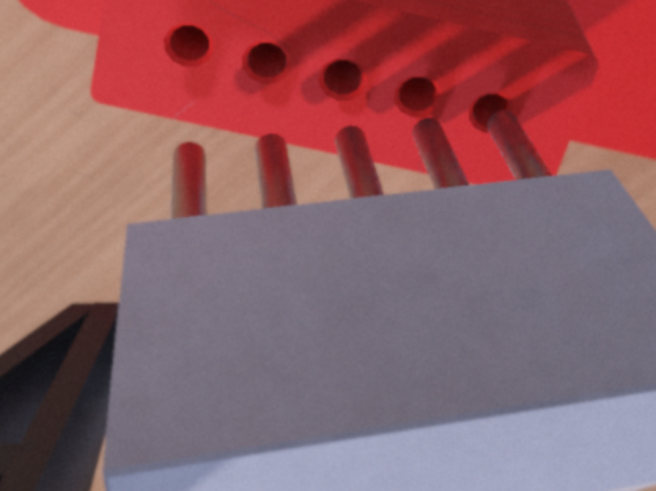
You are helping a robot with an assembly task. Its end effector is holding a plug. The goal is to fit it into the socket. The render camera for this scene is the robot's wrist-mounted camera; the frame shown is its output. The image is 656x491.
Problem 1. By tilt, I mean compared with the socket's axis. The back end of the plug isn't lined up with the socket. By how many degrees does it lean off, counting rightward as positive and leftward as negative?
+11°
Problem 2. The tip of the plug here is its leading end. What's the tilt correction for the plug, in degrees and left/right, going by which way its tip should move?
11° right
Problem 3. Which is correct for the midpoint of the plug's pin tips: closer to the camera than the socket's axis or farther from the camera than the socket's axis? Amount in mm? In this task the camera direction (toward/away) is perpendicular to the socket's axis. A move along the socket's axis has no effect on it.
Farther, 4.9 mm
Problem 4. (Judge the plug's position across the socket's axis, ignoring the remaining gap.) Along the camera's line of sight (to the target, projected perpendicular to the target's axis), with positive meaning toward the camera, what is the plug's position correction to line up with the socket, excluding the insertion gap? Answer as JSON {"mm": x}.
{"mm": 4.9}
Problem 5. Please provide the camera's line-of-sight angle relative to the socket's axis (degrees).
29°
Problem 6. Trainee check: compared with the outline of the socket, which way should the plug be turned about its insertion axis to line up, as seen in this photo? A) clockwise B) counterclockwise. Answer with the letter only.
A
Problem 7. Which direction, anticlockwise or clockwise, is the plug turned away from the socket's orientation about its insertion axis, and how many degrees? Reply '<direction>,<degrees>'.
anticlockwise,14
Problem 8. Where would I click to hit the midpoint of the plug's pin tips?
(350, 138)
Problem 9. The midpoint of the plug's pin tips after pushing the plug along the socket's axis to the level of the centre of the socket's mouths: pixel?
(350, 121)
